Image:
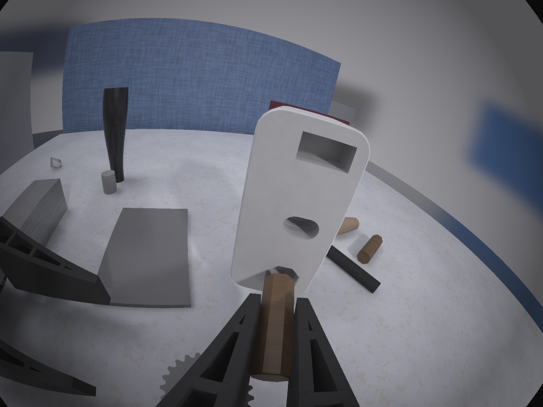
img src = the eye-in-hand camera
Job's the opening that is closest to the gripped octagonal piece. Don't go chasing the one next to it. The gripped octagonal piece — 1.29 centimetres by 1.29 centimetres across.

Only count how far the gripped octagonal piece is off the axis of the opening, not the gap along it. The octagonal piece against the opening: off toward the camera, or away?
toward the camera
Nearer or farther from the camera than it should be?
nearer
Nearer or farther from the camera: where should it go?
farther
